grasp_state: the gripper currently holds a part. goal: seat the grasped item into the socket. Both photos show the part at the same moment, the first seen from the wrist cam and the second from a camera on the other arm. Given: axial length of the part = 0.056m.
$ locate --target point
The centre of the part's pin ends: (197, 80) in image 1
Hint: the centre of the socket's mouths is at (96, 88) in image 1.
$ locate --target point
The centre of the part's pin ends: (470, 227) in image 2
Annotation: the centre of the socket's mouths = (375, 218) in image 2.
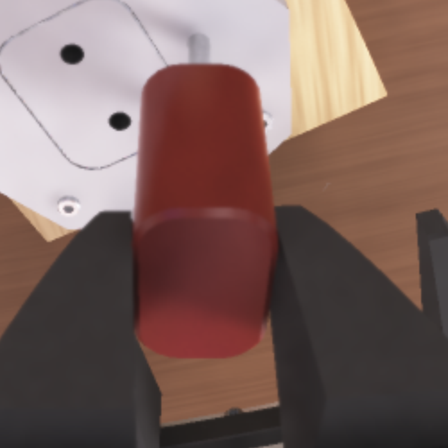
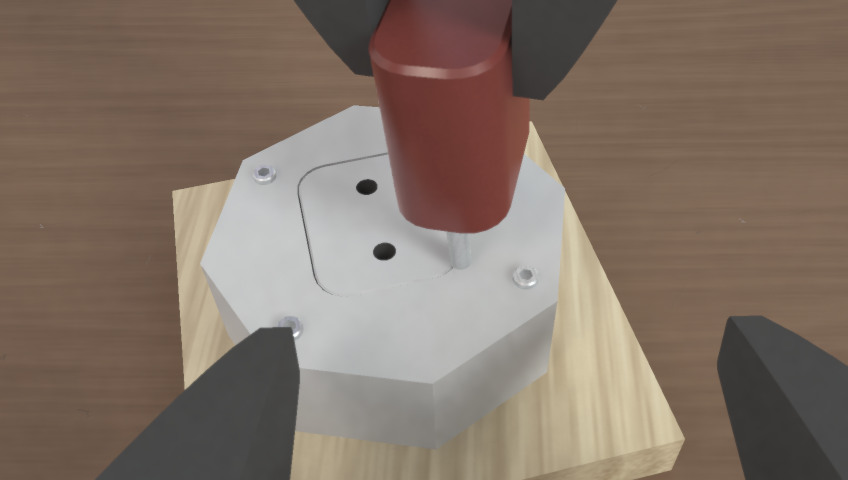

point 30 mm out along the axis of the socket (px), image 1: (92, 184)
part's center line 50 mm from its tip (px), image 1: (202, 265)
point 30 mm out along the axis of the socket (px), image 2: (362, 112)
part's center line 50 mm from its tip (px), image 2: (454, 32)
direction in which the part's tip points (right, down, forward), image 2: [0.10, 0.63, 0.77]
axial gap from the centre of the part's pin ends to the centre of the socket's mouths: 1 mm
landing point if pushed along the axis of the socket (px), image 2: (470, 228)
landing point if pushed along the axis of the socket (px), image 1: (197, 79)
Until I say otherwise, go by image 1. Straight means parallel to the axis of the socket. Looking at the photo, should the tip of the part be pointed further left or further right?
It should be pointed further left.
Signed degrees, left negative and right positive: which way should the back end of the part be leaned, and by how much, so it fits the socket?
+3.2°
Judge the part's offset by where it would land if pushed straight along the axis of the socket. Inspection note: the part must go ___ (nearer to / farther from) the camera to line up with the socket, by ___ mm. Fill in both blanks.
Farther from, 1 mm
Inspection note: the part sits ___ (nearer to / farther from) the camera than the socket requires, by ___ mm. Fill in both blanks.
Nearer to, 1 mm
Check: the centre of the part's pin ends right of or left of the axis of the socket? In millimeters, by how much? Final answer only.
right, 21 mm
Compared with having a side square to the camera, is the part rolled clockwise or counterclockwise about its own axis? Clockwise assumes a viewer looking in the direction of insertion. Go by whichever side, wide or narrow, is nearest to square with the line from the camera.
clockwise
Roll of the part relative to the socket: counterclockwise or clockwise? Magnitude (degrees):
clockwise, 27.9°
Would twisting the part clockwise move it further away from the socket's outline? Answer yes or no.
Yes
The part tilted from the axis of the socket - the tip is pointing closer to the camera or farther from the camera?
closer
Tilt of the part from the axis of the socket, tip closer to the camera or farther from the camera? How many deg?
closer, 1.5°
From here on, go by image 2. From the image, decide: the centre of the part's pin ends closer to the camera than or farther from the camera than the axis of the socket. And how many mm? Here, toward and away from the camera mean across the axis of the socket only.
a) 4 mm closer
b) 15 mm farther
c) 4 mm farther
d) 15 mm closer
a
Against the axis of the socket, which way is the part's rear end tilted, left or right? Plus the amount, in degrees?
left, 3.5°
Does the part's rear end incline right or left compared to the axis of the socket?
left
